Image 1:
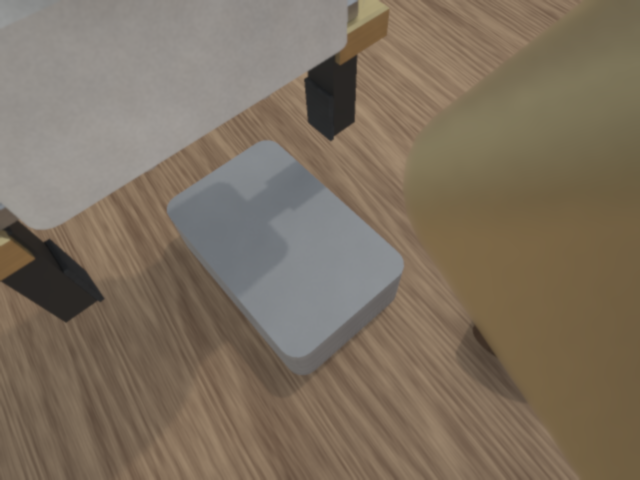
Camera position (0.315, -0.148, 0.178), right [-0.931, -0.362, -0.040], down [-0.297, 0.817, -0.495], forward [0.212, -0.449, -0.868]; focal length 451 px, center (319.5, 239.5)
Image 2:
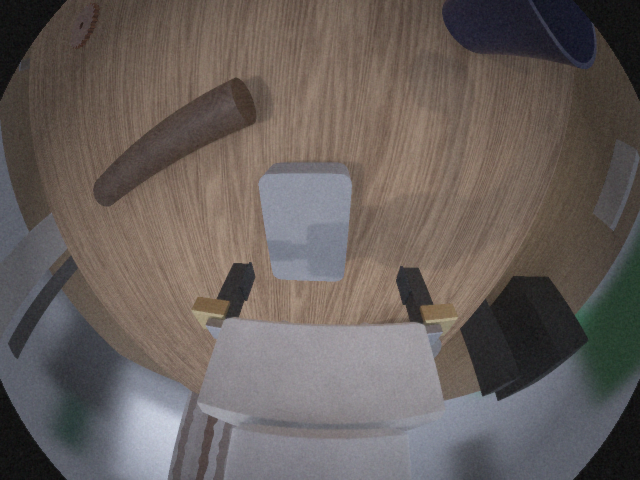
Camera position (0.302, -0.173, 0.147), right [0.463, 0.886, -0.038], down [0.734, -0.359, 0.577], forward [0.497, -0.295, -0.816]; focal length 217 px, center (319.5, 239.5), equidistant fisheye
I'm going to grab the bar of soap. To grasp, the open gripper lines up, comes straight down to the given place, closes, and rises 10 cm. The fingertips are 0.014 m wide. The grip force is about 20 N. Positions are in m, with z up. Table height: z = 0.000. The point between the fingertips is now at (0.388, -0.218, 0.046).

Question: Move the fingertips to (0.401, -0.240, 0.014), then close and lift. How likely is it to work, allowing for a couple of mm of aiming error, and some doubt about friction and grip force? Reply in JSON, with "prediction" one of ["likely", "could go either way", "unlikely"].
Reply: {"prediction": "likely"}

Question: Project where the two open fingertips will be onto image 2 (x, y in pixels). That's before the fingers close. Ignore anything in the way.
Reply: (254, 262) and (368, 265)

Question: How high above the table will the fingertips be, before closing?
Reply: 0.014 m
